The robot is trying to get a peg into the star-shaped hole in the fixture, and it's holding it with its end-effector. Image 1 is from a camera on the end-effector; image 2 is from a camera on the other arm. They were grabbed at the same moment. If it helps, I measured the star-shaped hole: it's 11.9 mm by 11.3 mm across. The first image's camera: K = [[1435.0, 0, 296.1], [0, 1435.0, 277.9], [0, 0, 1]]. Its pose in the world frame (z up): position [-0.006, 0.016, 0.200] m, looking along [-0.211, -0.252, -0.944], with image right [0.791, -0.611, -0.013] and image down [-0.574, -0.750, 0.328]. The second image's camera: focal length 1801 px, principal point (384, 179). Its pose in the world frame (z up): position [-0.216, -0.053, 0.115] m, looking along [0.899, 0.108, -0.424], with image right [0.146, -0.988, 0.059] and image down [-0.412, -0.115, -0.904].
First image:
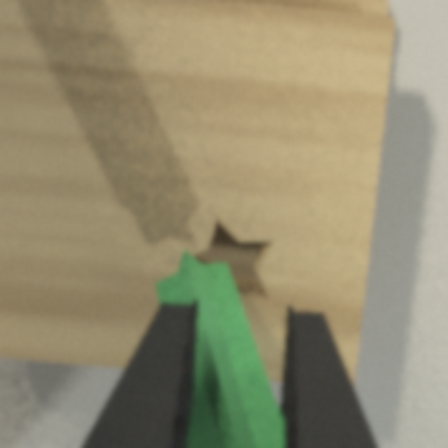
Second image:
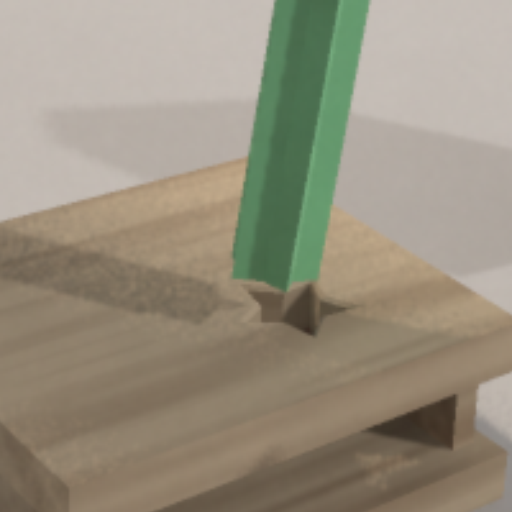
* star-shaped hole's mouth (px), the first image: (228, 266)
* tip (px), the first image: (194, 283)
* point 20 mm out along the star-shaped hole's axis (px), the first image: (218, 320)
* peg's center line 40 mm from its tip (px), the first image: (230, 414)
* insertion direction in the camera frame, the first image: [0.01, -0.33, 0.94]
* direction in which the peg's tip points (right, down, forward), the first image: [-0.16, -0.33, 0.93]
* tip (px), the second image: (270, 273)
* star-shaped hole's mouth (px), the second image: (293, 304)
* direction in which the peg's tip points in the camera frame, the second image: [-0.18, 0.93, 0.31]
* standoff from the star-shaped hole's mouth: 5.3 mm
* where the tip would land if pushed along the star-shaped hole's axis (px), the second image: (268, 318)
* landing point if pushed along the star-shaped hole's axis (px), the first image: (197, 270)
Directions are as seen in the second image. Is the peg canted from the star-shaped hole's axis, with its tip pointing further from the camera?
no
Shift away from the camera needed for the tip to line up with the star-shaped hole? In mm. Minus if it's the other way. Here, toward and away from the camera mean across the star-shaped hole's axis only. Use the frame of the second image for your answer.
3.1
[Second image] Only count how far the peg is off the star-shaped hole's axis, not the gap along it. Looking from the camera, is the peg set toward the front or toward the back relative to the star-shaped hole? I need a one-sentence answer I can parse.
It is set toward the front.
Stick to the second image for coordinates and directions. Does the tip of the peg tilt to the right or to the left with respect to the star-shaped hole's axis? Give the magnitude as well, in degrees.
left, 7°
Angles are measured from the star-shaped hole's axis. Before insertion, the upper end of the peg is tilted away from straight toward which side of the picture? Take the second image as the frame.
Right
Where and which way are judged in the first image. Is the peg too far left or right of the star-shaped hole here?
left
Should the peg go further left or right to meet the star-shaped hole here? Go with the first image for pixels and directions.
right
